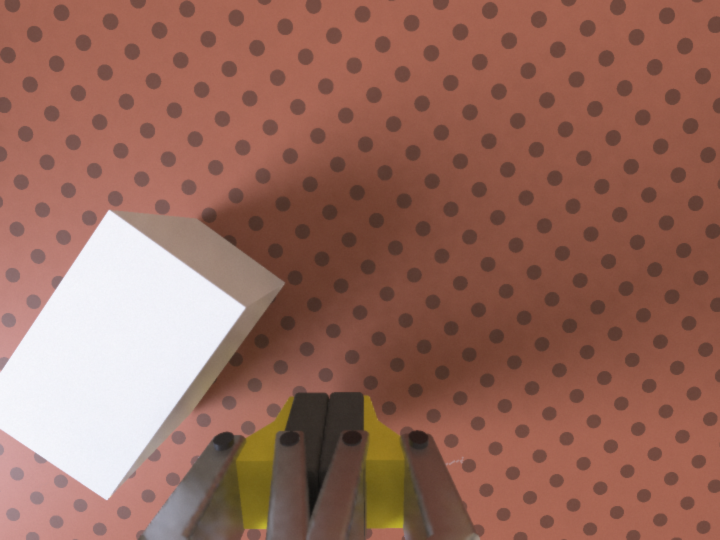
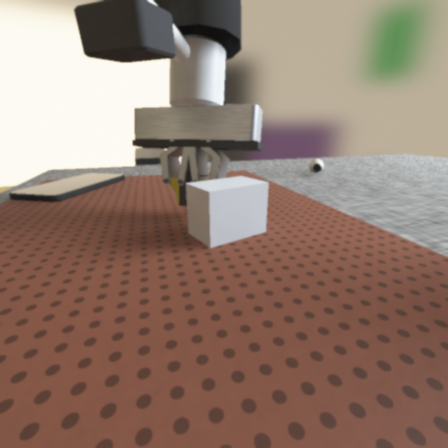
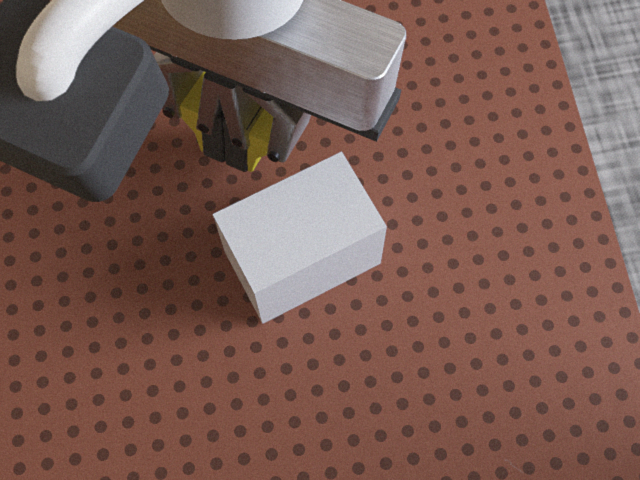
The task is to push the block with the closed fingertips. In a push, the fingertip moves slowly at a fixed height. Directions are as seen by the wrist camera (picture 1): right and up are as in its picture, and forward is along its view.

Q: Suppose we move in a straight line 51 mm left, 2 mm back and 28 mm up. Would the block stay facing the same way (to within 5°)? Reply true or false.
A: false

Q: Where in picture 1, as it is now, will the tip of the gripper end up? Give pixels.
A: (150, 328)
